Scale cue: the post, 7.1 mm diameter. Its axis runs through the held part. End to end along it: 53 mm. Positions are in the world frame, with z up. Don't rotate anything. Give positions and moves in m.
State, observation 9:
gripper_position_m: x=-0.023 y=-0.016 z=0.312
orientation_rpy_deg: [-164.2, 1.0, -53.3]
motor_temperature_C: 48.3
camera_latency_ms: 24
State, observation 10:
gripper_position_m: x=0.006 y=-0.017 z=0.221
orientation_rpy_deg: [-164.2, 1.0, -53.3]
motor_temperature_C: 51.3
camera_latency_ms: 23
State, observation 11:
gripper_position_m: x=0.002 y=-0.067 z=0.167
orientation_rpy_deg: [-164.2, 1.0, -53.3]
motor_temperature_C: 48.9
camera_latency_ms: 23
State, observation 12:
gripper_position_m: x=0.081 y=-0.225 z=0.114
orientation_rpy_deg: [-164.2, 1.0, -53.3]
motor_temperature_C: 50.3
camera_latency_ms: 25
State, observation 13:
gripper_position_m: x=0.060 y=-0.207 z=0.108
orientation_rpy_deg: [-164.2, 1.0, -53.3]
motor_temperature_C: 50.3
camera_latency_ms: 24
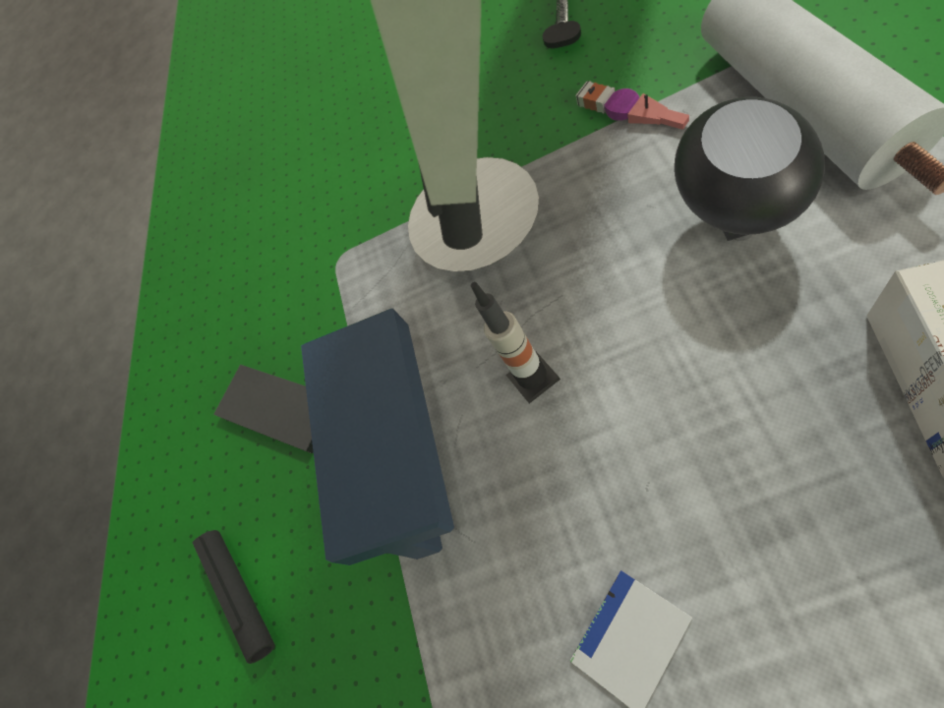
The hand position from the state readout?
x=0.060 y=-0.207 z=0.108
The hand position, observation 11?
x=0.002 y=-0.067 z=0.167
